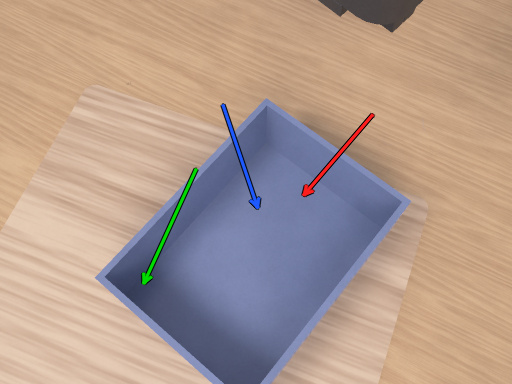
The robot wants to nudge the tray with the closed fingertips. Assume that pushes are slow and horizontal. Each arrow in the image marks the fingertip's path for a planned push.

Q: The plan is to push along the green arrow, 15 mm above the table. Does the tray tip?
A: No.
